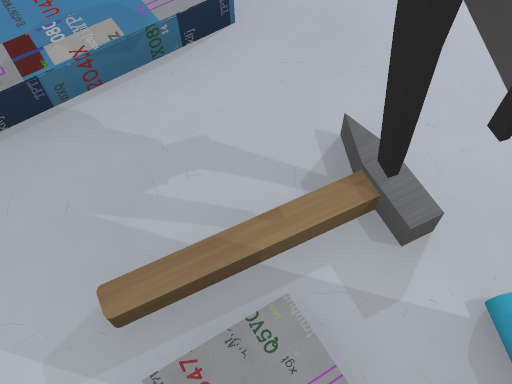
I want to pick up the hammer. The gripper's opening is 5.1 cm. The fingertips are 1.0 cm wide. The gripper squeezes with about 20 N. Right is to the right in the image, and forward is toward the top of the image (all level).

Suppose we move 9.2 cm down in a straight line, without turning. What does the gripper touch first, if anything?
The table
